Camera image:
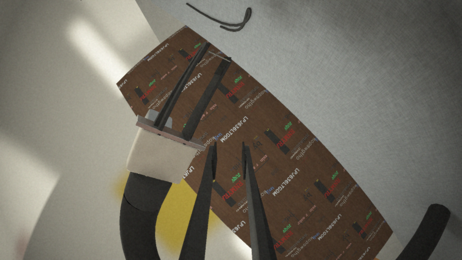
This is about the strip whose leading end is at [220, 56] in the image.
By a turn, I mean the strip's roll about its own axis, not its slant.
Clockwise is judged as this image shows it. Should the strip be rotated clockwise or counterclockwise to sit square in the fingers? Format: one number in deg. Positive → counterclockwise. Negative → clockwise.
-8
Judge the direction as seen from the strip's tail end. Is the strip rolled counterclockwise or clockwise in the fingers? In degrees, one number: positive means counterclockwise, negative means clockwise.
-8
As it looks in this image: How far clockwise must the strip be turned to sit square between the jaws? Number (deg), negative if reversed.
8
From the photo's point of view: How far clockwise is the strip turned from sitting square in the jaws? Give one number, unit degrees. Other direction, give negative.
-8
